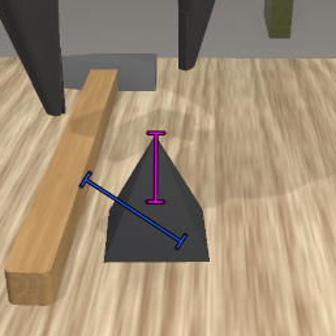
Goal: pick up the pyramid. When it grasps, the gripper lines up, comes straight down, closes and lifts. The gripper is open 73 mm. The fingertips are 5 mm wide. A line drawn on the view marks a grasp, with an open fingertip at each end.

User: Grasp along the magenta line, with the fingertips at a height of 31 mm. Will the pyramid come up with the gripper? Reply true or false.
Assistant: true
